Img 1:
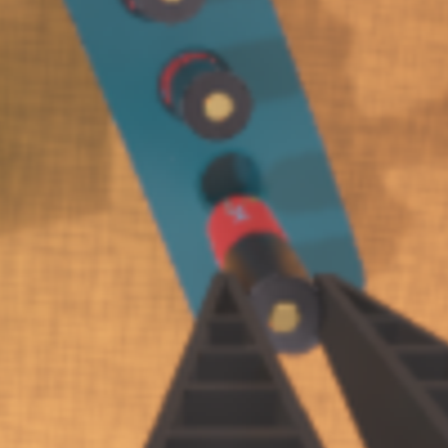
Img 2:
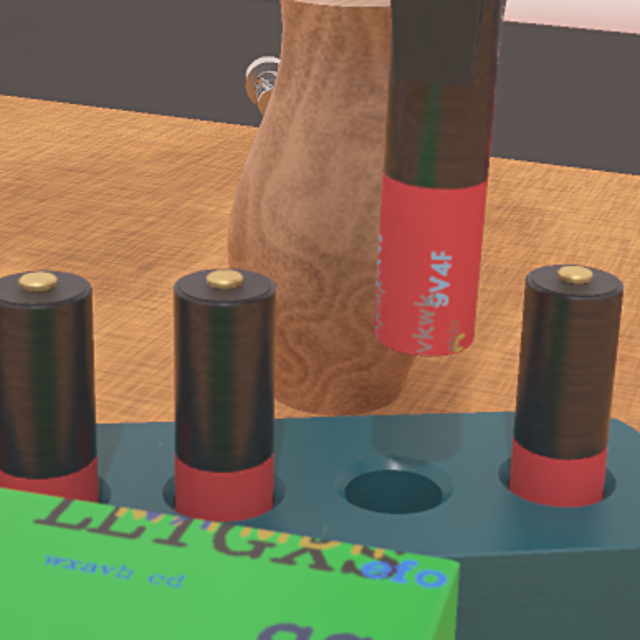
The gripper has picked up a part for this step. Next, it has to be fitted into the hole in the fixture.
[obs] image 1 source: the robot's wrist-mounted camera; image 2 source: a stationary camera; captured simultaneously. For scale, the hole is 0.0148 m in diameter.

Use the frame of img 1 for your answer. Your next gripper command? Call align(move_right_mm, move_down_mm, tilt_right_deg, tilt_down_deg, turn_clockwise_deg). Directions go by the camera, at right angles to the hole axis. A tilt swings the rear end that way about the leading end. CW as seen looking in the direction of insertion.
align(2.4, -3.8, 2, -1, 0)
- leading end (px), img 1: (241,228)
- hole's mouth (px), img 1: (233,184)
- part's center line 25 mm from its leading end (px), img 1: (260,267)
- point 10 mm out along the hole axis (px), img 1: (240,194)
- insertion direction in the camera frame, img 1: [-0.03, -0.34, 0.94]
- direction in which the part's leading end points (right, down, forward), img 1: [0.00, -0.37, 0.93]
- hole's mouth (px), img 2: (394,483)
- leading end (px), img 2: (423,336)
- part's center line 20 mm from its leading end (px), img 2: (433,203)
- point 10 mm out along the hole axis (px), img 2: (396,423)
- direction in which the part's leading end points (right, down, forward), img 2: [-0.06, 0.93, 0.36]
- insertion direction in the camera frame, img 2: [-0.05, 0.95, 0.32]
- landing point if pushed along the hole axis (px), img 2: (415,495)
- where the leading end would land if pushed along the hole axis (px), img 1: (222,200)
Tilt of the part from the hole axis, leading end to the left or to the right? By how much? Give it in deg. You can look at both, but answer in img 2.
1° left
